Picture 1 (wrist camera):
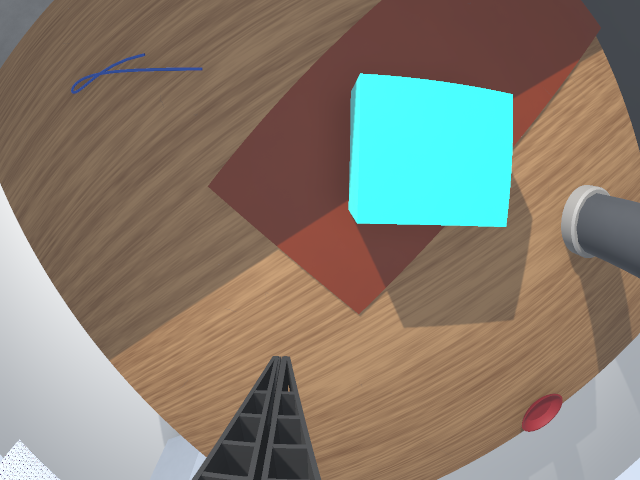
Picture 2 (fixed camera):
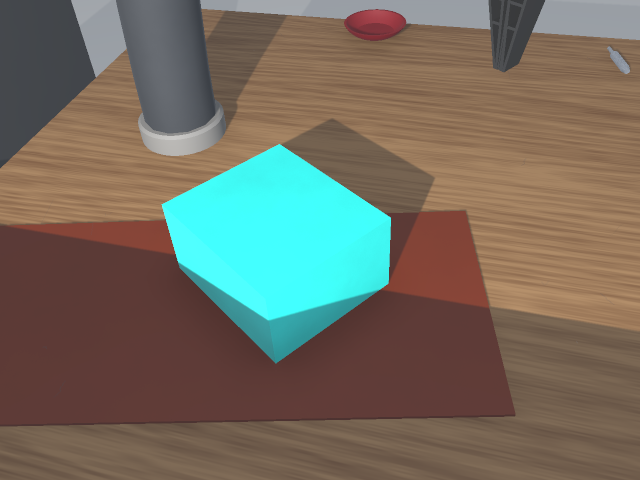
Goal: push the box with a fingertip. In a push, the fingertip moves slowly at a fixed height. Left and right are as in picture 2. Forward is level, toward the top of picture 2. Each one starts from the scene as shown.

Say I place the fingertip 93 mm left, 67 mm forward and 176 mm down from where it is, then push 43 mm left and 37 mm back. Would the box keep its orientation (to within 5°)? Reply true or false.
true

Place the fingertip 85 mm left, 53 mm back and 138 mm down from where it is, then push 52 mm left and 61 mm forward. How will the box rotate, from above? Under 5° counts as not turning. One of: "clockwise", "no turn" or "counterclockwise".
no turn

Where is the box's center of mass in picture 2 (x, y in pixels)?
[277, 244]

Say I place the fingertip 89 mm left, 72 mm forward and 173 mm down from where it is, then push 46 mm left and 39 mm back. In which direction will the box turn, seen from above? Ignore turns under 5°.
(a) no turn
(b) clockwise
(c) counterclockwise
a

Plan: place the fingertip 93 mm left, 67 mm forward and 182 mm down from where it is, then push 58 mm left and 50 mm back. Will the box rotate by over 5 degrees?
No.

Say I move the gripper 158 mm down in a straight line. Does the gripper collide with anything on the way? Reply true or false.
false

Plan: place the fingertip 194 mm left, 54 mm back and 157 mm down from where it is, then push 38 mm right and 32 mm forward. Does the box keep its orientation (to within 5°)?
No.

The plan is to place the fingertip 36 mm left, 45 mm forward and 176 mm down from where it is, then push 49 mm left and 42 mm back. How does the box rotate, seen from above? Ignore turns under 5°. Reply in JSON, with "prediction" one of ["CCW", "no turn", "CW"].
{"prediction": "CW"}

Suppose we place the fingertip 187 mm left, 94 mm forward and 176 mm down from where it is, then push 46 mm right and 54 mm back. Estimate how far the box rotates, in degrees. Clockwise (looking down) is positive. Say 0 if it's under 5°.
8

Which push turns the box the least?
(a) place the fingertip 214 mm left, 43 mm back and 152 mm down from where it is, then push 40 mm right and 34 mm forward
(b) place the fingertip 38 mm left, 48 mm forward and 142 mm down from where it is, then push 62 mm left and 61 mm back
(a)

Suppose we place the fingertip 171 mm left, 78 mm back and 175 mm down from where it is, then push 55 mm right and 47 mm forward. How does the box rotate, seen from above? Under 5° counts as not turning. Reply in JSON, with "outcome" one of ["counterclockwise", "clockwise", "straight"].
{"outcome": "counterclockwise"}

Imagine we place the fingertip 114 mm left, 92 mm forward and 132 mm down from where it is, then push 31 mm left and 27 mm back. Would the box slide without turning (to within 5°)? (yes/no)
no

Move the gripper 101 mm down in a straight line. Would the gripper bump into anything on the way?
No
